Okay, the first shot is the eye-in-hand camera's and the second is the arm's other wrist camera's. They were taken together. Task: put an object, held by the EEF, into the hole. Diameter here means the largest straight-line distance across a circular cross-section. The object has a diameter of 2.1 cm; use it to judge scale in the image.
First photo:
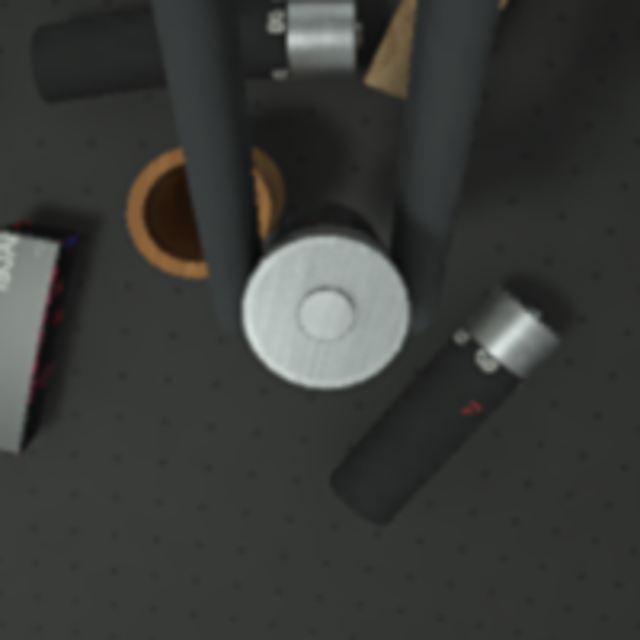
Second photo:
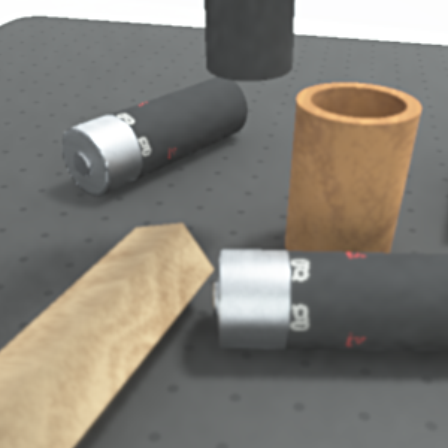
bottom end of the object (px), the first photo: (326, 250)
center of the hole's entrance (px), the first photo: (197, 212)
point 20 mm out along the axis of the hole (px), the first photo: (180, 224)
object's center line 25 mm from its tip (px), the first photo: (326, 266)
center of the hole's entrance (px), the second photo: (358, 101)
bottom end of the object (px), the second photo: (249, 68)
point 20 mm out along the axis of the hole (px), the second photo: (372, 5)
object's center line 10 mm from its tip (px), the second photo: (249, 22)
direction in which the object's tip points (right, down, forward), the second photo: [0.00, 0.74, 0.68]
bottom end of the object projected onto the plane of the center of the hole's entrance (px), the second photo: (249, 86)
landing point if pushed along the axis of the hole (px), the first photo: (326, 247)
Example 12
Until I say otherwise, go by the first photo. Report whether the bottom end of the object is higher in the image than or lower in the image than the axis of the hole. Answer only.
lower
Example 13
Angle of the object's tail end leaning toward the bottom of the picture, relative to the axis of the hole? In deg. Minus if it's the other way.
-2
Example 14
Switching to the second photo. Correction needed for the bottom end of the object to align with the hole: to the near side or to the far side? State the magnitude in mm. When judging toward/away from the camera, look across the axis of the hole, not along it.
6.1 mm to the near side
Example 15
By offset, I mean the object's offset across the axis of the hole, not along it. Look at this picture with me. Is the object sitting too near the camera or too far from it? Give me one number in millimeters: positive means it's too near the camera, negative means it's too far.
-6.1 mm
